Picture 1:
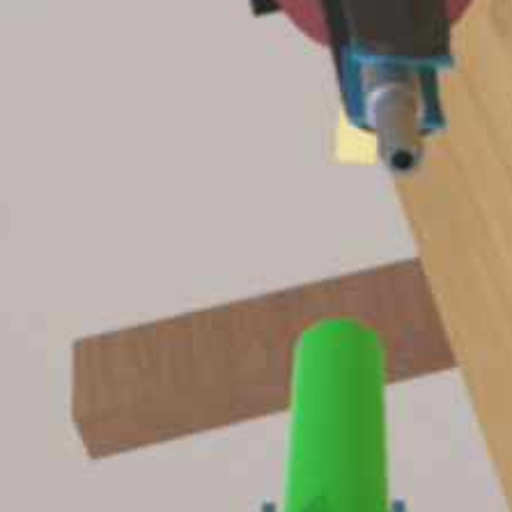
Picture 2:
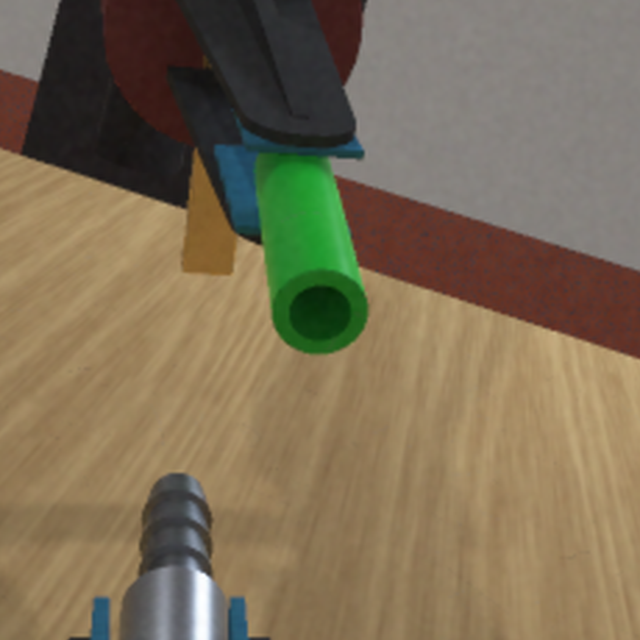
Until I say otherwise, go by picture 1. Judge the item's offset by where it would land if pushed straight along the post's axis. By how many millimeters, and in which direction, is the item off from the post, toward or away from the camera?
17.8 mm away from the camera
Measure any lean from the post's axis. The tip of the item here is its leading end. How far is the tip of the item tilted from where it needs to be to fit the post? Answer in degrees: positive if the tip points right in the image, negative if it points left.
+1.5°
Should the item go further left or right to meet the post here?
right
